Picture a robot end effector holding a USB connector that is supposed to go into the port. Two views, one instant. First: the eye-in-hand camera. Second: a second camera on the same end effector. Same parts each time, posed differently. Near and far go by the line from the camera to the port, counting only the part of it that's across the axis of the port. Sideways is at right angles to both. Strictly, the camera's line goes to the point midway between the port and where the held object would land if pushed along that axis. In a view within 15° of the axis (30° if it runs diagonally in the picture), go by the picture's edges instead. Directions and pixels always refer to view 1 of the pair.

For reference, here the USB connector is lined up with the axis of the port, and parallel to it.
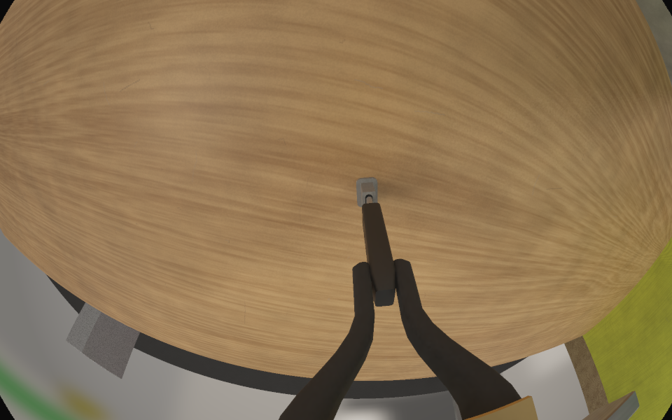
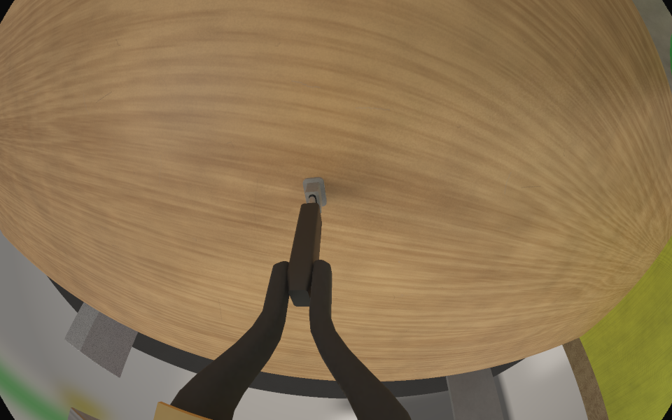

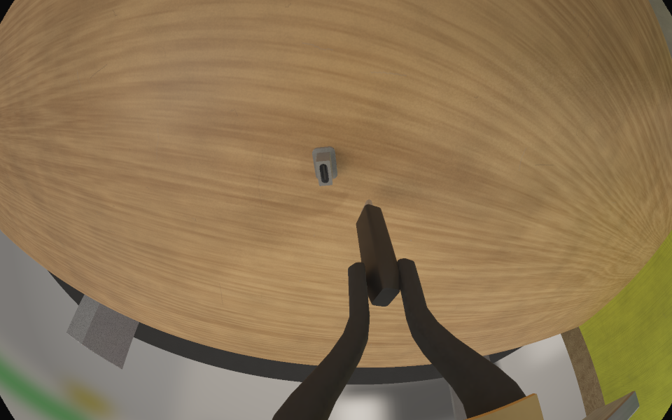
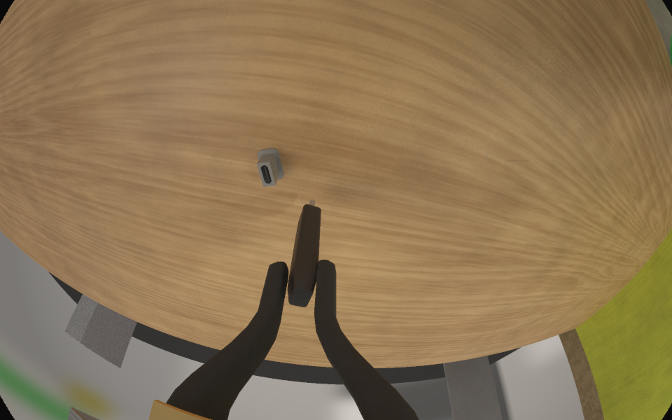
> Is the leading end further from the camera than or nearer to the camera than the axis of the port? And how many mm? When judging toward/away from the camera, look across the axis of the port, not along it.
Further, 16.6 mm

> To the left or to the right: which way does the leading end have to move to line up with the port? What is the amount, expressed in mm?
Left, 16.6 mm

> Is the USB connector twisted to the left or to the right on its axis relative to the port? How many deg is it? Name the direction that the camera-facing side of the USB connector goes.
Right, 25°

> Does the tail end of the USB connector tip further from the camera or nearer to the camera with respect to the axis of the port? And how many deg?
Nearer, 5°
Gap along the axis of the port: 2.0 mm

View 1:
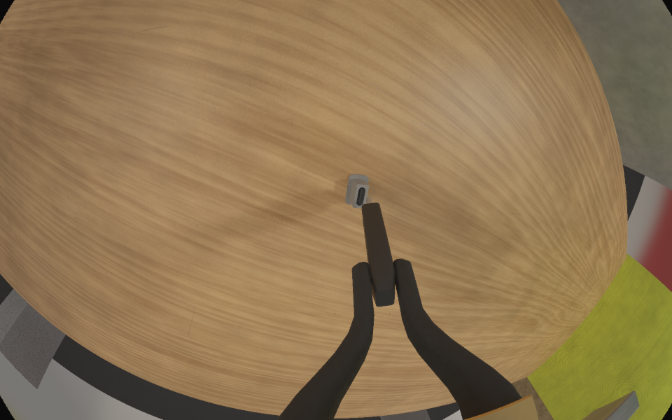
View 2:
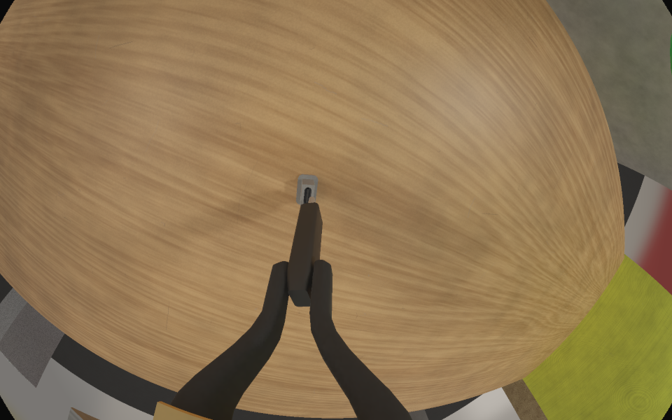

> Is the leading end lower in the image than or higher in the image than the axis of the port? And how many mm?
Lower, 1.2 mm

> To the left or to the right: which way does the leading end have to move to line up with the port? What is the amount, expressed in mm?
Left, 2.3 mm

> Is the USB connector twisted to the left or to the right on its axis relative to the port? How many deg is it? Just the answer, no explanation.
Left, 17°

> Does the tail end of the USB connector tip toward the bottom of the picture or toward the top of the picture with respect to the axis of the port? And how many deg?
Down, 10°
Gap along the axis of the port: 6.2 mm

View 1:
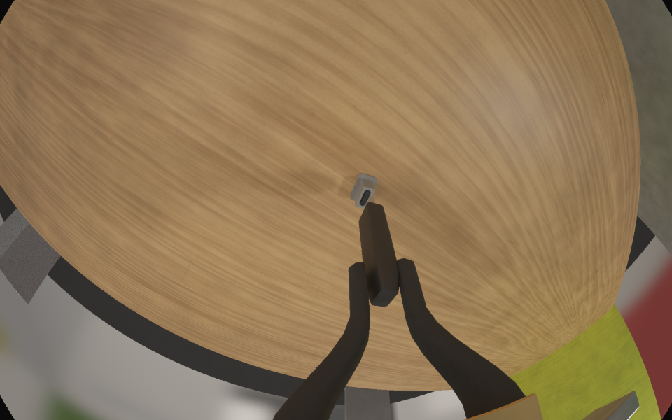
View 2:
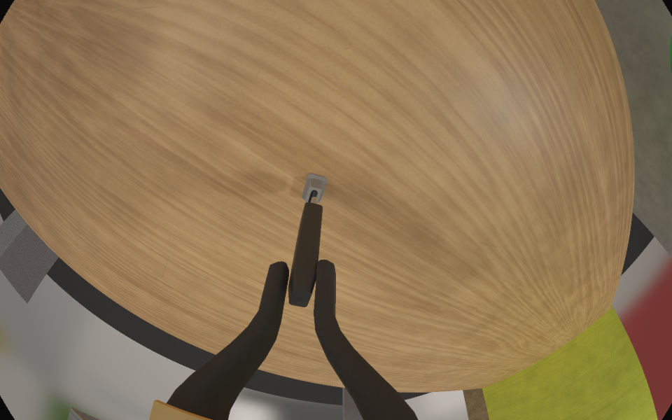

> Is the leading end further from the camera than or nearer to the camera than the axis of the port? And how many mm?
Nearer, 1.5 mm

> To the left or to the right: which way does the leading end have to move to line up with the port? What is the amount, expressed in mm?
Left, 1.2 mm

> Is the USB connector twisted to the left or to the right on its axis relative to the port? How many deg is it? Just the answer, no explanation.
Left, 1°

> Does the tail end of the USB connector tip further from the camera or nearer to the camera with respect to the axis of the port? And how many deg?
0°
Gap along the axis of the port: 7.5 mm

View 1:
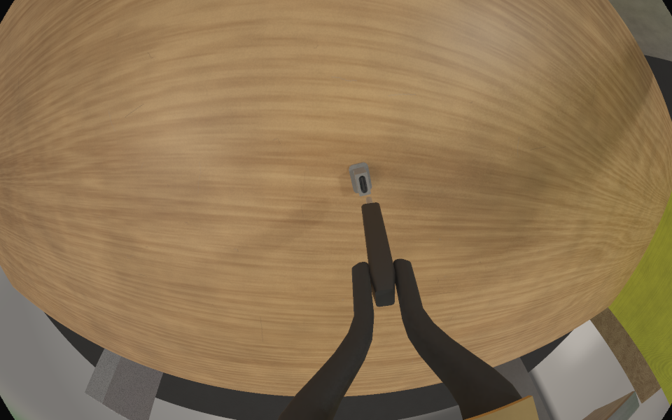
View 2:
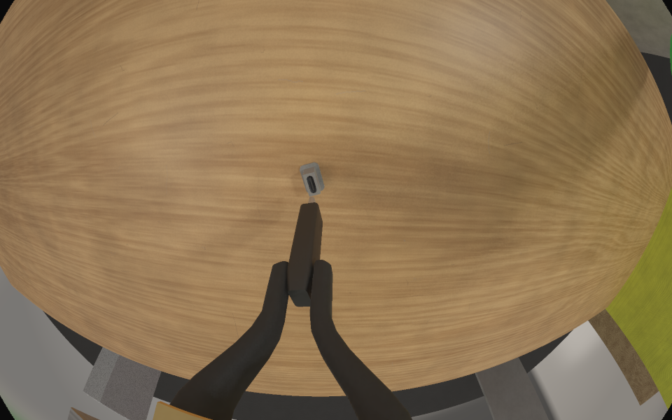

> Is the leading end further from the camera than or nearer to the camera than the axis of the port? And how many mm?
Further, 4.2 mm

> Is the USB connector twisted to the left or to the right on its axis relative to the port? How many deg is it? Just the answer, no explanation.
Right, 4°

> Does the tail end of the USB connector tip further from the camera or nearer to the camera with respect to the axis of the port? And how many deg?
Further, 5°
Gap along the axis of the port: 12.0 mm
